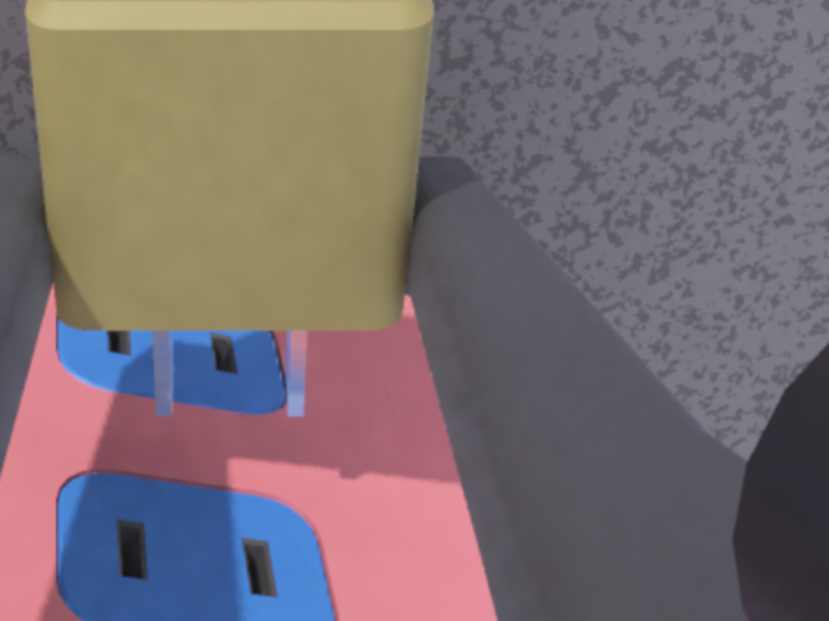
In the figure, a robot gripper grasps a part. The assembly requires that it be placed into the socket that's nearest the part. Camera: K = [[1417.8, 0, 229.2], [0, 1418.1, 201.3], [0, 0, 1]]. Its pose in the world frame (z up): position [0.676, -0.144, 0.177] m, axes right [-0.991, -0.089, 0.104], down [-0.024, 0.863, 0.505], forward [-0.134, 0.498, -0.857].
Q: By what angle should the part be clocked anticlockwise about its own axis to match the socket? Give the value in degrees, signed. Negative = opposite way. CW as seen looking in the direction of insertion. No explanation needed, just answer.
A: 5
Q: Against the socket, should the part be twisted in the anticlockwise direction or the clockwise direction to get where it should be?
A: anticlockwise
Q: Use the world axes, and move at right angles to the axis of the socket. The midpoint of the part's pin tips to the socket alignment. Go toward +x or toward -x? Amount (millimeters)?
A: +x, 1 mm
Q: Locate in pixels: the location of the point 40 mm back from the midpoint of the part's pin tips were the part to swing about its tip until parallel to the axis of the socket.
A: [361, 30]
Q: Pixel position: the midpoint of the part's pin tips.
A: [229, 395]
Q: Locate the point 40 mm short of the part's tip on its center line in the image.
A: [229, 48]
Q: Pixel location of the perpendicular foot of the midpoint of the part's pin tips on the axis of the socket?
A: [231, 464]
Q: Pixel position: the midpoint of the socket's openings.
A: [196, 558]
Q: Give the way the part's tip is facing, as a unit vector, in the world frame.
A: [-0.10, 0.99, -0.13]
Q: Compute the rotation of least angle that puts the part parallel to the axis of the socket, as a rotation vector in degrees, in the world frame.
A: [8, -2, -17]
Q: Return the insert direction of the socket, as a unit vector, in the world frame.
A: [0.20, 0.98, 0.00]
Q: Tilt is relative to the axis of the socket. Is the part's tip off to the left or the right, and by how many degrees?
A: The right, 14°
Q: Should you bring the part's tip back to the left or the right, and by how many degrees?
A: The left, 14°
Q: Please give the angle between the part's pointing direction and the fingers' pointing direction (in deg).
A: 74°
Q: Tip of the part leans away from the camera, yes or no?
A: Yes
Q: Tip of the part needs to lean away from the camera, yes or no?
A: No
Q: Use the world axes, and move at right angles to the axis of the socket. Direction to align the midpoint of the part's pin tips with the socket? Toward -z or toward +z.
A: +z
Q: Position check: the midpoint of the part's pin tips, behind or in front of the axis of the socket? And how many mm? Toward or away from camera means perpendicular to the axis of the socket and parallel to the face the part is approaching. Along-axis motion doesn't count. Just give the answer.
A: behind, 10 mm
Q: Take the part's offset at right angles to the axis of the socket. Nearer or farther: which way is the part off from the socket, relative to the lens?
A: Farther
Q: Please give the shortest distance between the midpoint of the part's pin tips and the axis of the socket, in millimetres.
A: 11 mm
